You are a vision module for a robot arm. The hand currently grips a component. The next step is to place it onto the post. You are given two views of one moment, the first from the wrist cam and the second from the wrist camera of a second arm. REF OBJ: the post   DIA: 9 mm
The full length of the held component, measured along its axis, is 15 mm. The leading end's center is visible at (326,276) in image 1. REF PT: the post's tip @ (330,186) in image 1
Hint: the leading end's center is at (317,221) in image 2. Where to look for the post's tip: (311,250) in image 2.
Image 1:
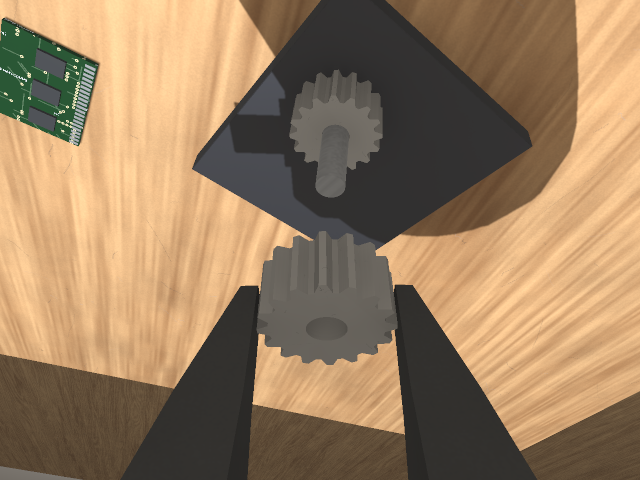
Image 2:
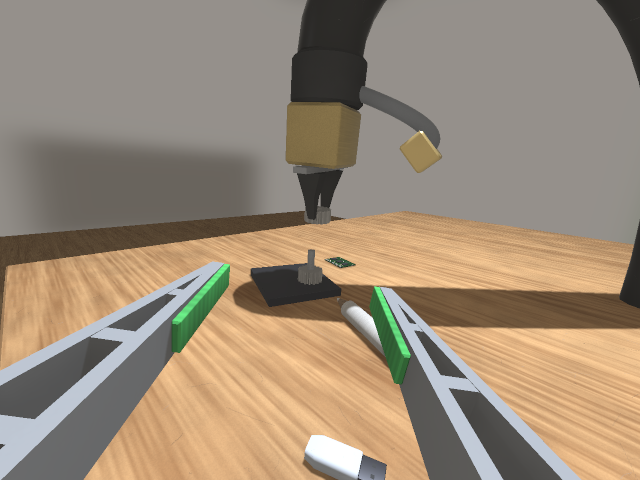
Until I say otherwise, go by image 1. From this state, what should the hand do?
Tilt the component's back end 4° left and 3° to the far side, pivoting on its leading end. Move the component 1.4 mm left and 6.2 mm to the far side. Then push it straight on.
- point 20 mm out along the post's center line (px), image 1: (325,236)
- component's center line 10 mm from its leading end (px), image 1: (326,310)
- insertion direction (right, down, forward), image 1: [0.09, -0.75, 0.65]
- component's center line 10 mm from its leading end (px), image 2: (317,212)
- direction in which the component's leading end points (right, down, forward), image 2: [-0.07, 0.94, 0.32]
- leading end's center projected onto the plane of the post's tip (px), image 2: (315,251)
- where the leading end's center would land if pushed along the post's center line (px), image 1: (336,171)
